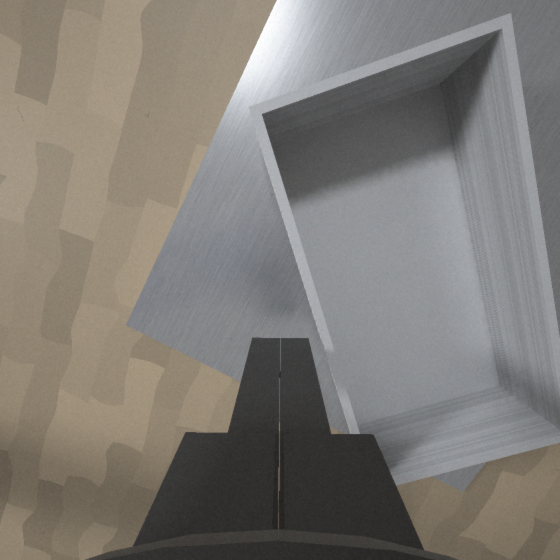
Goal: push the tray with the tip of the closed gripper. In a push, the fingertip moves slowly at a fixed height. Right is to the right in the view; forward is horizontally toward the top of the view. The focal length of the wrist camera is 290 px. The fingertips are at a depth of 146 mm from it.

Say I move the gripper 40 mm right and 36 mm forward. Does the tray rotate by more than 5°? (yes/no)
yes

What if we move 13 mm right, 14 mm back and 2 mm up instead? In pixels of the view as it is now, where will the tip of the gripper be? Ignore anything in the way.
[305, 377]

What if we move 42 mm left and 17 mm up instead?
[185, 365]

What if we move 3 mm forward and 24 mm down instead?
[280, 327]

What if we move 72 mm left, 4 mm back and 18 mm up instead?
[118, 374]

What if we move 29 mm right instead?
[338, 349]
